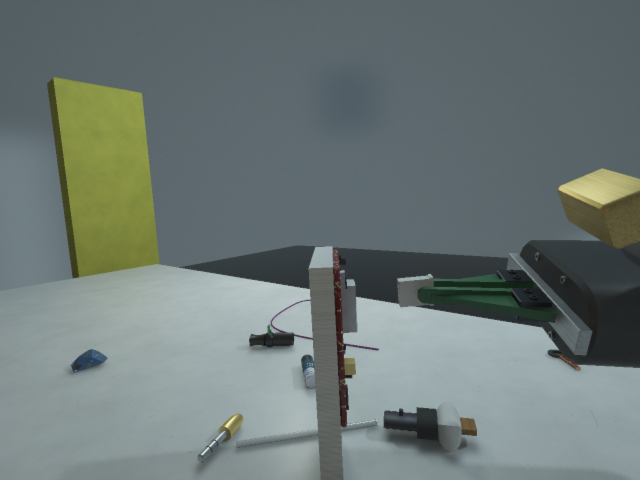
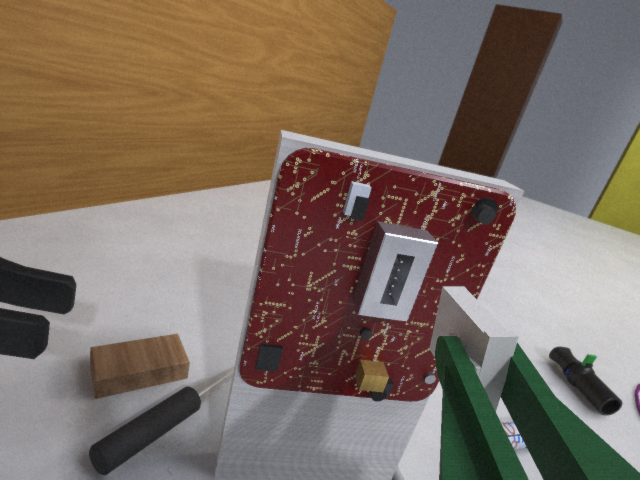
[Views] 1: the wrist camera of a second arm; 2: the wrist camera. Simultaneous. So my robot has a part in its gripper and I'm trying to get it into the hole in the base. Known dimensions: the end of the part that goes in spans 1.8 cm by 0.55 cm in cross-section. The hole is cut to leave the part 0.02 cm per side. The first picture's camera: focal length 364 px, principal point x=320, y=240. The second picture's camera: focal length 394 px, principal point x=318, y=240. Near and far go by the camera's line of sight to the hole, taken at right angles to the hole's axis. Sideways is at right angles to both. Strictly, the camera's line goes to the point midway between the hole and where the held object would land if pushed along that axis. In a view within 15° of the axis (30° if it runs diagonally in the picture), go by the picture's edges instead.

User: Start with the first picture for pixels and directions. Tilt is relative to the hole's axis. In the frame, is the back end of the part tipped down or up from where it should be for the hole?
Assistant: up
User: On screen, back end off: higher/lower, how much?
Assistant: Higher, 3°
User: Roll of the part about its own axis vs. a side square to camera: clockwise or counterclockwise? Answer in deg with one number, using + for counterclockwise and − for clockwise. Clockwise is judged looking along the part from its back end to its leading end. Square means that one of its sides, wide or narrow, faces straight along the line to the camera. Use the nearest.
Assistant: +25
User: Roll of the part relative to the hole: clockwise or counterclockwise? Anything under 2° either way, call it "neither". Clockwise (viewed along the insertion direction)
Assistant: counterclockwise
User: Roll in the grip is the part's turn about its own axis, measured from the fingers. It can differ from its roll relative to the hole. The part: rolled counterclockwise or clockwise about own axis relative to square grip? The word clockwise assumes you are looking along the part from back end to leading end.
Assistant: clockwise
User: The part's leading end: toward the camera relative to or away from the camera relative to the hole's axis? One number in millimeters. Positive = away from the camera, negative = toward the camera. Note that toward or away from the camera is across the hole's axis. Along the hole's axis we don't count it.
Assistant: 0
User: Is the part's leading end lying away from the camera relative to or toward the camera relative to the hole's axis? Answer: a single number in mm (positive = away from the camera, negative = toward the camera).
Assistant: 0
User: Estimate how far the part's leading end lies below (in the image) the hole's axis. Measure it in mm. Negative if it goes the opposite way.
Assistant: -7
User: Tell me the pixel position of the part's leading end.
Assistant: x=398, y=293
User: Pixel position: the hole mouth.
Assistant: x=355, y=305
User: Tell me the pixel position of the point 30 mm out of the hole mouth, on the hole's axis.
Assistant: x=402, y=303
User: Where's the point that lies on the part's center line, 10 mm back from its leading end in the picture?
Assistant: x=414, y=291
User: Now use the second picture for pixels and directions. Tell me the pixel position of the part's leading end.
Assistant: x=445, y=317
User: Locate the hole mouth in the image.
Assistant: x=397, y=280
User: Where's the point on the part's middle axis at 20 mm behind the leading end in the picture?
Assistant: x=487, y=372
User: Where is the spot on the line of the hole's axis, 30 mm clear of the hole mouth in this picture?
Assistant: x=432, y=341
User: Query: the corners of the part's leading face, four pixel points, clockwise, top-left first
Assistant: x=442, y=285, x=463, y=285, x=449, y=347, x=428, y=348
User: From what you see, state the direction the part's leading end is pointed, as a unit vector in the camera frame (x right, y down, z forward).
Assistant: [-0.13, -0.37, 0.92]
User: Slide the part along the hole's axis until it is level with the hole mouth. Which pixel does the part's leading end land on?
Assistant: x=409, y=264
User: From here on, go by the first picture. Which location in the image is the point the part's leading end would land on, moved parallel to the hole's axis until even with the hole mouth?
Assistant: x=355, y=294
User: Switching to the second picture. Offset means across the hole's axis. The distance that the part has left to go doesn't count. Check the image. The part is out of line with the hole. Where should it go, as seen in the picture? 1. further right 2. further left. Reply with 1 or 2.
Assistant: 2
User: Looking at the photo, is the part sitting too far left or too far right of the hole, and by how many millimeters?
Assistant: Too far right, 6 mm
